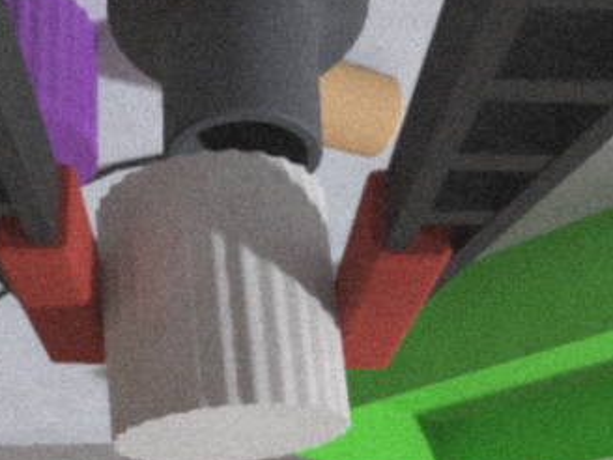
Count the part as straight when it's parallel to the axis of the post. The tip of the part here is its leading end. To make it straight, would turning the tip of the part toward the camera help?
No
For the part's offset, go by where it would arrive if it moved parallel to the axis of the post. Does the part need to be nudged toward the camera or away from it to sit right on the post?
Away from it
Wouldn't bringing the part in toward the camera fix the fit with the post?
No
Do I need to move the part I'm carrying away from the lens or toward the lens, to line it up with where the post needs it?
I need to move it away from the lens.
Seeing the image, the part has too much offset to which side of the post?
The left
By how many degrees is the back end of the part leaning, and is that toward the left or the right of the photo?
3°, toward the right.
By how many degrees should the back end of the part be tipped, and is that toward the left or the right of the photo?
3°, toward the left.
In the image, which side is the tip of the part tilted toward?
Left
